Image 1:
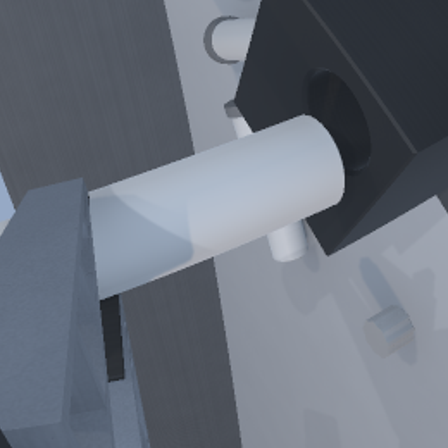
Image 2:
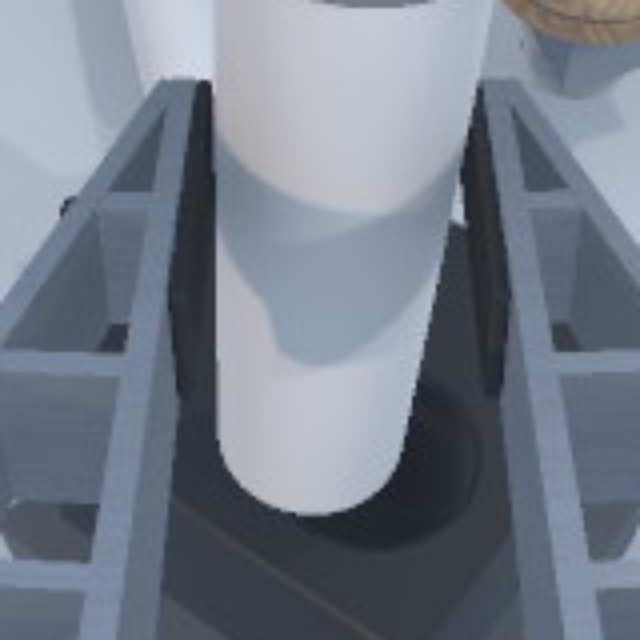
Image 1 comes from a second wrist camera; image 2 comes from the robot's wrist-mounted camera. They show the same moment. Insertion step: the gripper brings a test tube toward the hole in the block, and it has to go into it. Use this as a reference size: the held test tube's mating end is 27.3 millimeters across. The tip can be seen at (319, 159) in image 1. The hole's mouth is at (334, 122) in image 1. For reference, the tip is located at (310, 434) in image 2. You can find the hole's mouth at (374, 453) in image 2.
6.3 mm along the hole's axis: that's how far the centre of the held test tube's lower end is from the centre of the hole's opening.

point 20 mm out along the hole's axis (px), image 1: (276, 149)
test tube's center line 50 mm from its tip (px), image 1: (160, 221)
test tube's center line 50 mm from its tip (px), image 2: (327, 258)
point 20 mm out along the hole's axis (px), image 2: (377, 395)
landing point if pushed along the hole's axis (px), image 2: (311, 451)
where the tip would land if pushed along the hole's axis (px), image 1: (336, 150)
